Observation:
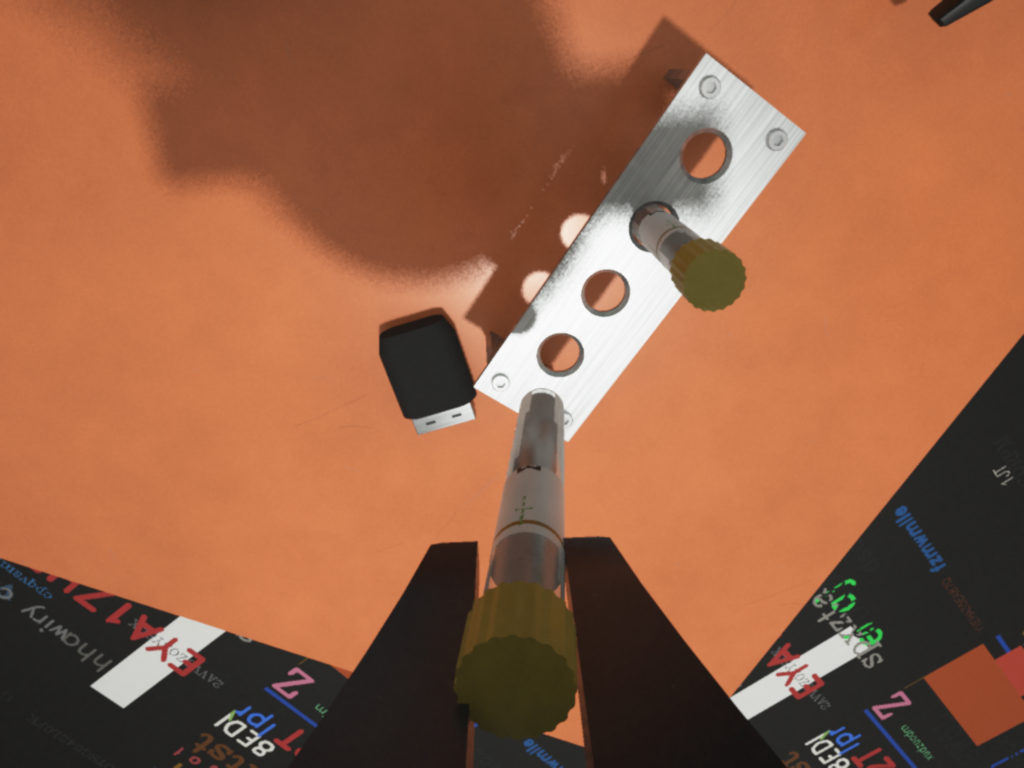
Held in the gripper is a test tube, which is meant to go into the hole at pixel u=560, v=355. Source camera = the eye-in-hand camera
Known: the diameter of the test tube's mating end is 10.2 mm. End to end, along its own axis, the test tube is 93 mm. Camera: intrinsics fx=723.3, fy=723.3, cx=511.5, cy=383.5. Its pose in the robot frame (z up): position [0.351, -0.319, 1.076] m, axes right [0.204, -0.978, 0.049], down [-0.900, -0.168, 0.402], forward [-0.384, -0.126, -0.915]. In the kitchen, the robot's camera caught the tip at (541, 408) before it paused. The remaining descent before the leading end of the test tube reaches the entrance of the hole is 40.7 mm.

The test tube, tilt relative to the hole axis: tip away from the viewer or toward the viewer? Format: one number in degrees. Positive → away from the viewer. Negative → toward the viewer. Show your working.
Tip at (541, 408)
50 mm back along its center line: (532, 504)
If it were straight, that would be at (568, 541)
The difference has a component of 41.3 px toward the viewer
At about 5.19 px/mm, that's 41.3 / 5.19 = 8.0 mm
Its rear end leans asin(8.0 / 50) = 9° that way, so its tip points away from the viewer
Final answer: 9
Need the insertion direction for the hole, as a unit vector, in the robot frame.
[0.00, 0.00, -1.00]
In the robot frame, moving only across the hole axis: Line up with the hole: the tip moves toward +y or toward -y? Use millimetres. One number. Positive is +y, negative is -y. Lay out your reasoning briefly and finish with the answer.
Move to the right ≈ 7.7 mm, along [0.44, -0.90, 0.00]
Move away from the viewer ≈ 5.3 mm, along [-0.90, -0.44, 0.00]
y: 7.7 × -0.9 + 5.3 × -0.44 = -9.3 mm
Final answer: -9.3
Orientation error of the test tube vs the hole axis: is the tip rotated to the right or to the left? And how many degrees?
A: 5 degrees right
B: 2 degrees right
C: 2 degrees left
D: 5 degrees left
A
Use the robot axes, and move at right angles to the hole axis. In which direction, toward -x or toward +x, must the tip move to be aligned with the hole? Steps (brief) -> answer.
Move to the right ≈ 7.7 mm, along [0.44, -0.90, 0.00]
Move away from the viewer ≈ 5.3 mm, along [-0.90, -0.44, 0.00]
x: 7.7 × 0.44 + 5.3 × -0.9 = -1.4 mm
Final answer: -x
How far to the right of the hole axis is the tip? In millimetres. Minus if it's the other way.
-7.7
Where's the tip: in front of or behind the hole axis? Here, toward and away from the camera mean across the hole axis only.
In front
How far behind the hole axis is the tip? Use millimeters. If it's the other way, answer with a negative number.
-5.3
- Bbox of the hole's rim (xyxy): [540, 336, 580, 373]
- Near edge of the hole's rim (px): (555, 337)
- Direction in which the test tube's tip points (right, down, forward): [0.07, -0.27, 0.96]
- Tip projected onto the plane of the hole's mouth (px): (529, 344)
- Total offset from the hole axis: 9.4 mm
